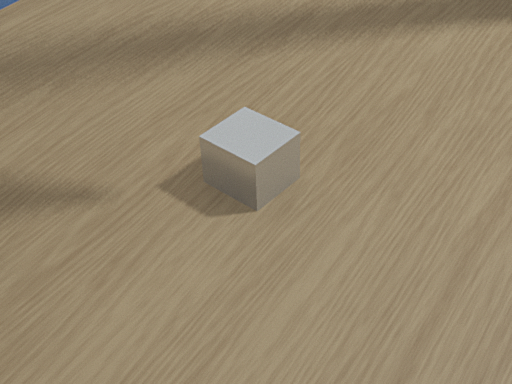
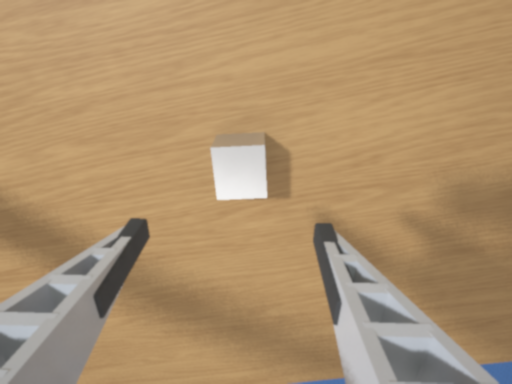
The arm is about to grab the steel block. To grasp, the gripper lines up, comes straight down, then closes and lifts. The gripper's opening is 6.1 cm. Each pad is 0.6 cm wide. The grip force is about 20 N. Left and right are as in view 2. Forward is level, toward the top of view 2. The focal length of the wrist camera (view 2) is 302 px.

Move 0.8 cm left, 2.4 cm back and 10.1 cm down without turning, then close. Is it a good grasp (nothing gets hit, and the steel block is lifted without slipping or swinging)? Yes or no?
No

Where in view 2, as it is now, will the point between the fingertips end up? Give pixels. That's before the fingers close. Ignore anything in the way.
(235, 177)
